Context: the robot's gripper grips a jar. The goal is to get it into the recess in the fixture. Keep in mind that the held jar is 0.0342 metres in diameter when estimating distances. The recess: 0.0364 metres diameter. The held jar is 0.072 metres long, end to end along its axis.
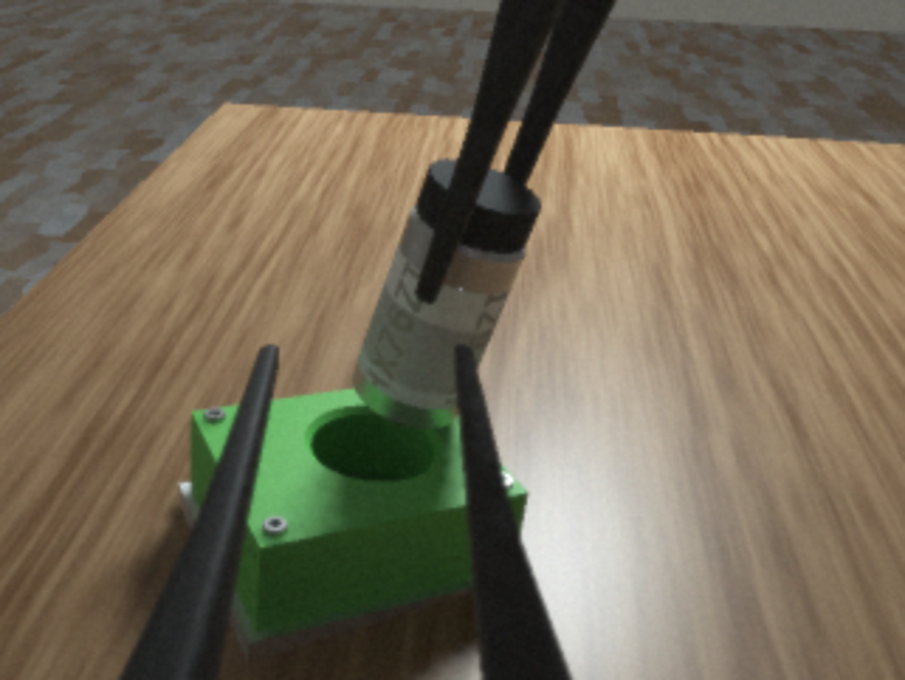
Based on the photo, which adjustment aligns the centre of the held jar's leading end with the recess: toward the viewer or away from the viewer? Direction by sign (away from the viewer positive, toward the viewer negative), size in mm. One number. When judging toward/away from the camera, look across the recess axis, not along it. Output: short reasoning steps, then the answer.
Leading end at (403,397), recess at (373,441)
Gap along the axis ≈ 6.0 mm
Pushed straight in, it lands at (402,414)
Its miss has a component of 29.0 px away from the viewer
Scale that way ≈ 1.77 px/mm
Offset = 29.0 / 1.77 = 16.4 mm
Final answer: -16.4
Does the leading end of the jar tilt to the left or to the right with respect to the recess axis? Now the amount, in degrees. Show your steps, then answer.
Leading end at (403,397)
50 mm back along its center line: (458,255)
If it were straight, that would be at (421,243)
The difference has a component of 38.0 px to the right
At about 3.55 px/mm, that's 38.0 / 3.55 = 10.7 mm
Its tail end leans asin(10.7 / 50) = 12° that way, so its leading end points to the left
Final answer: Left, 12°
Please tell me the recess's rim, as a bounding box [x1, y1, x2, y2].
[311, 408, 436, 477]
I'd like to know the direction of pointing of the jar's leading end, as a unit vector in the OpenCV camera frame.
[-0.31, 0.85, 0.43]
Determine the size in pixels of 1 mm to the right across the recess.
3.5
